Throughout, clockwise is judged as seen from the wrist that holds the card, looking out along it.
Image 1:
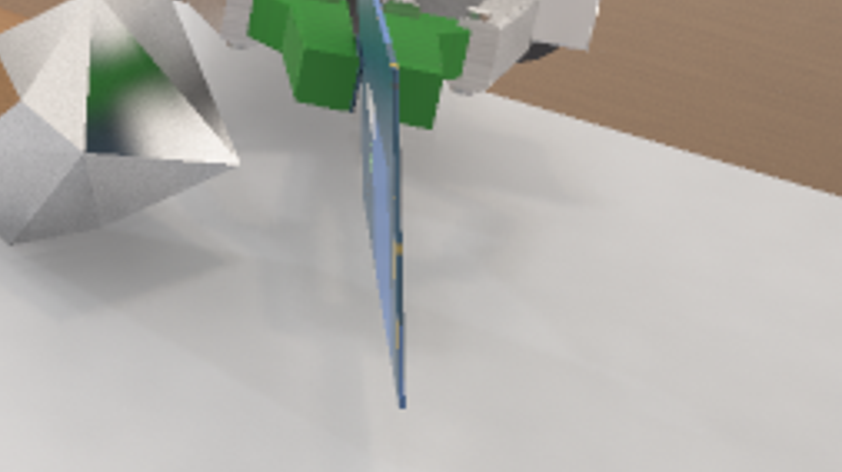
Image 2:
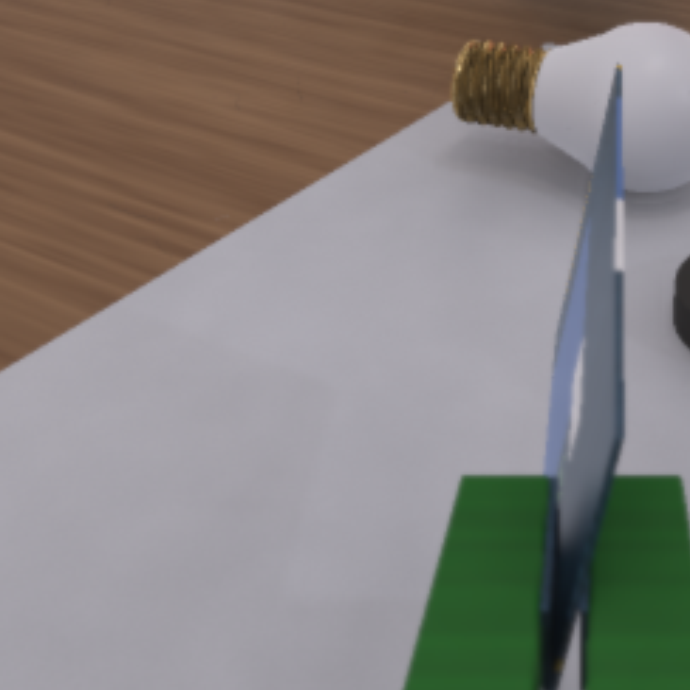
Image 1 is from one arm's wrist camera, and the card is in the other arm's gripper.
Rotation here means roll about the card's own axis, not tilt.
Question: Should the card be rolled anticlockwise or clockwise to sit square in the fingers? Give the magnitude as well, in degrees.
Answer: Anticlockwise, 11°
